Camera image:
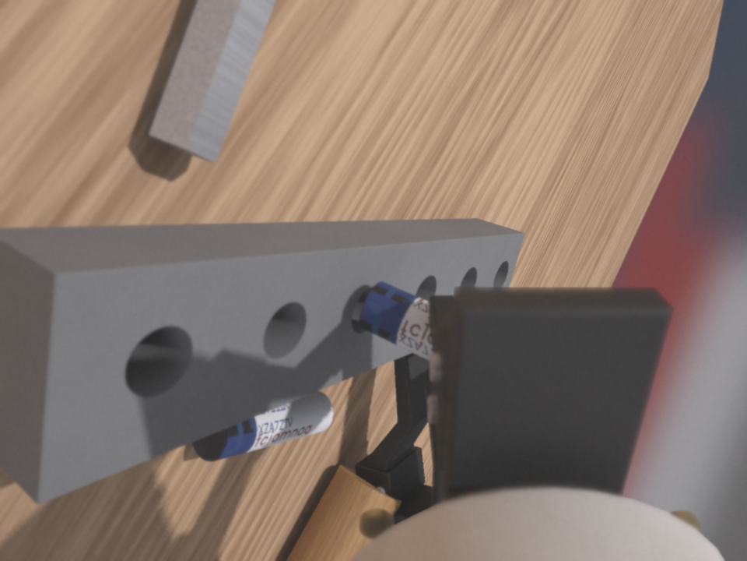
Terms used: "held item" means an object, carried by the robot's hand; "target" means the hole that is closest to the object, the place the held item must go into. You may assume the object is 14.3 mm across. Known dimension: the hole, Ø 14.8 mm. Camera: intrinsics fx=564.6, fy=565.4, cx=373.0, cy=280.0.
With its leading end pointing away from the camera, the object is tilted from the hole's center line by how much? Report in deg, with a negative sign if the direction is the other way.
-12
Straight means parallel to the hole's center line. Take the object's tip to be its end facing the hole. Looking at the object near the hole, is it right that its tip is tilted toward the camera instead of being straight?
Yes
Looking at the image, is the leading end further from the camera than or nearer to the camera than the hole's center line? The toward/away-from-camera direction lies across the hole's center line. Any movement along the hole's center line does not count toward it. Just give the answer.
nearer
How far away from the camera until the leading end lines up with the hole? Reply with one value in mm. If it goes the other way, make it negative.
7.2
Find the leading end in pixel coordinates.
(371, 304)
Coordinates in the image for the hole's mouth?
(367, 310)
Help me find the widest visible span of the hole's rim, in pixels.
50
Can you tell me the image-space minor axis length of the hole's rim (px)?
25
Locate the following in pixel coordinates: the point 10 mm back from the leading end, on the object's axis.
(402, 318)
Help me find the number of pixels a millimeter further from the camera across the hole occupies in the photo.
1.7
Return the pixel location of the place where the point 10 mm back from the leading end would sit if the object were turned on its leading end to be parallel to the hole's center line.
(400, 317)
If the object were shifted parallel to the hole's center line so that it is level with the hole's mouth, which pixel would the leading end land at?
(358, 298)
